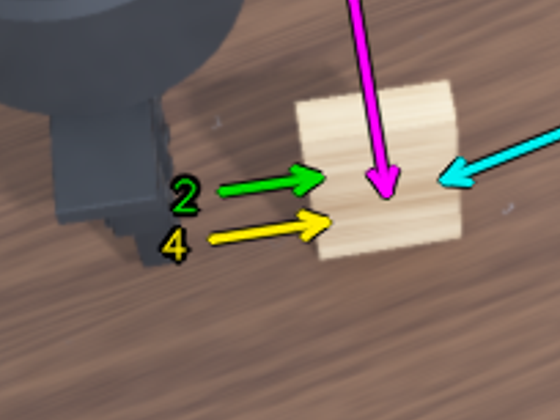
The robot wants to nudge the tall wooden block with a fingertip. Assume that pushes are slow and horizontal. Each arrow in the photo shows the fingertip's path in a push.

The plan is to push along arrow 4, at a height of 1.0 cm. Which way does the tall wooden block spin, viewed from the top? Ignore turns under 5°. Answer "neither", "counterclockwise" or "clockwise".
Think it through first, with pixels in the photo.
The push goes from (212, 239) to (325, 222).
In the photo, it goes mostly right.
The center of mass is at (382, 173). Projected to the push's height, it's at (386, 212).
The push's line passes through the center of mass.
Pushing right, through the center of mass, slides it with almost no turn.
Answer: neither
